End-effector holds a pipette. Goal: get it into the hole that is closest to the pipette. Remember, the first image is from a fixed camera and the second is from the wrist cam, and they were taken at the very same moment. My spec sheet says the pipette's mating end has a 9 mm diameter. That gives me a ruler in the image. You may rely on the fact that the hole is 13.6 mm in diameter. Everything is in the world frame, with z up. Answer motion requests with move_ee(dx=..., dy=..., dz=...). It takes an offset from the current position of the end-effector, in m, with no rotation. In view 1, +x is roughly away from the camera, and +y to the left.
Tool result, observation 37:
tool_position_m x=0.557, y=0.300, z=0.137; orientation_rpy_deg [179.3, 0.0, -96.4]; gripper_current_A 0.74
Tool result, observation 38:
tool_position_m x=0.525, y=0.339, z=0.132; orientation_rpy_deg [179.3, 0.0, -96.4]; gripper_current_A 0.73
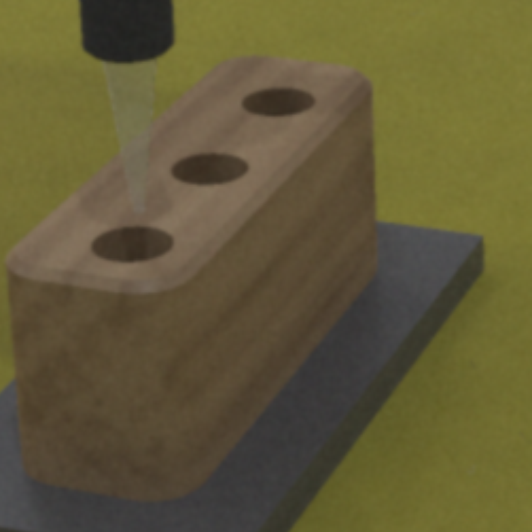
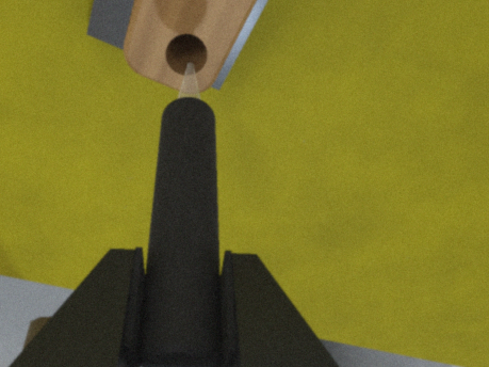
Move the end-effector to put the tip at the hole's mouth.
move_ee(dx=0.000, dy=0.001, dz=-0.006)
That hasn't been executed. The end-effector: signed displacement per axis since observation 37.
x=-0.032, y=0.039, z=-0.005
